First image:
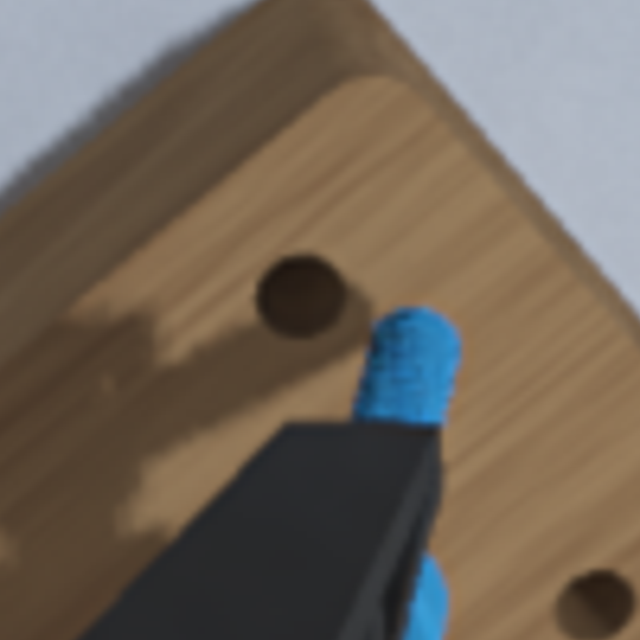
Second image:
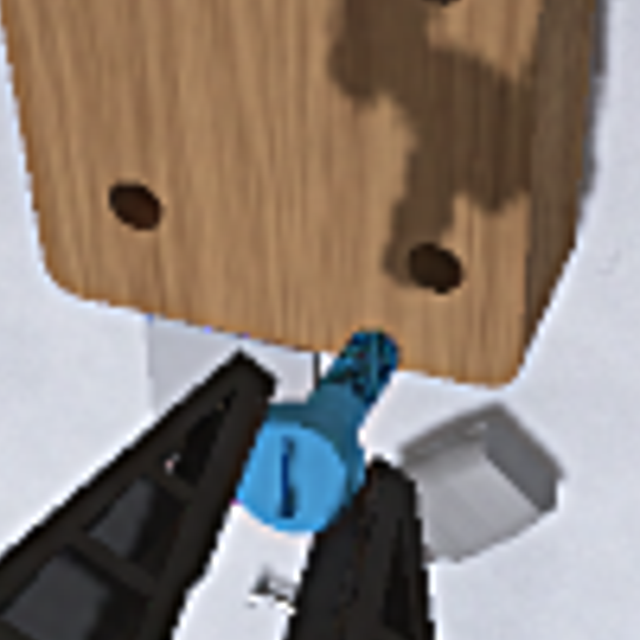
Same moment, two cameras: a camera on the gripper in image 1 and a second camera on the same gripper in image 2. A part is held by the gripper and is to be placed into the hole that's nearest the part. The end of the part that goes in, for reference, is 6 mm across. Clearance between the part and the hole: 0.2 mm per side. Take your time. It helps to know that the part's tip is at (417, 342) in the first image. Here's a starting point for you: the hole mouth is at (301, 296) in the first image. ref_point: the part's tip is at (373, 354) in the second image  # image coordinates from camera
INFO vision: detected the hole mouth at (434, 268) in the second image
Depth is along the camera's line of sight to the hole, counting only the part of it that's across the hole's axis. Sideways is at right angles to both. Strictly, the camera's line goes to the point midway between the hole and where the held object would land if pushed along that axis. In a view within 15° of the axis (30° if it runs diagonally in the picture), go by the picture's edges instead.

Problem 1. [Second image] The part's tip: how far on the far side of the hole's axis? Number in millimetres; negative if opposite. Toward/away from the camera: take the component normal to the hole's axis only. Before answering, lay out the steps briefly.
The second image: tip at (373, 354), hole at (434, 268)
The first image: tip at (417, 342), hole at (301, 296)
Let g be the gap along the axis, d the offset away from the second image's camera, and s the offset to the right in the second image
s ≈ -1.4 mm
In the second image it looks 10.8 mm out along the axis: 0.65 g + 0.76 d = 10.8
In the first image it looks 6.0 mm across the axis (right is positive): 1.0 d + 0.02 s = 6.0
Solving: g = 9.6 mm, d = 6.0 mm
So: 6.0
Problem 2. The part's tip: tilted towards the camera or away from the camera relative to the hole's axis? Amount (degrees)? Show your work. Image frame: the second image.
Tip at (373, 354)
30 mm back along its center line: (295, 469)
If it were straight, that would be at (263, 554)
The difference has a component of 74.0 px towards the camera
At about 7.18 px/mm, that's 74.0 / 7.18 = 10.3 mm
Its back end leans asin(10.3 / 30) = 20° that way, so its tip points away from the camera
So: away, 20°
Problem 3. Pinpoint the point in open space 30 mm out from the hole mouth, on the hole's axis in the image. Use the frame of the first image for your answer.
(378, 499)
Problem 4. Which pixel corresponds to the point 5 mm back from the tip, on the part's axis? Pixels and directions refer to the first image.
(406, 384)
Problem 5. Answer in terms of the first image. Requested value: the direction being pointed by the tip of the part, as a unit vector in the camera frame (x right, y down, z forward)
[0.06, -0.60, 0.80]
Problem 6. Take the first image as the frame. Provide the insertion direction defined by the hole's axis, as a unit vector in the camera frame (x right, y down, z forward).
[-0.27, -0.48, 0.83]
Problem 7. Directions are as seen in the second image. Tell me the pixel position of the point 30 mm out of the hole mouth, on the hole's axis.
(334, 454)
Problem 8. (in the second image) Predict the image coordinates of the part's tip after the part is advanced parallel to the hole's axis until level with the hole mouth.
(403, 299)
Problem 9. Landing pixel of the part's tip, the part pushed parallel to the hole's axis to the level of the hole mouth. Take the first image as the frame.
(391, 285)
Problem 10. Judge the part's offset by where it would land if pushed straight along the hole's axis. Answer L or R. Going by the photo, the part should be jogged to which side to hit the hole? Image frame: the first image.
L
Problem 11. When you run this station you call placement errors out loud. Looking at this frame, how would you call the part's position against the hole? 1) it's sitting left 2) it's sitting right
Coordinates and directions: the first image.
2
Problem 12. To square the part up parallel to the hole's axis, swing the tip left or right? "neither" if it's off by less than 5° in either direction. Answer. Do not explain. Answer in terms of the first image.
left
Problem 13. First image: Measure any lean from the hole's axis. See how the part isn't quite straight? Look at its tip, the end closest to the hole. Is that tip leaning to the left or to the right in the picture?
Right
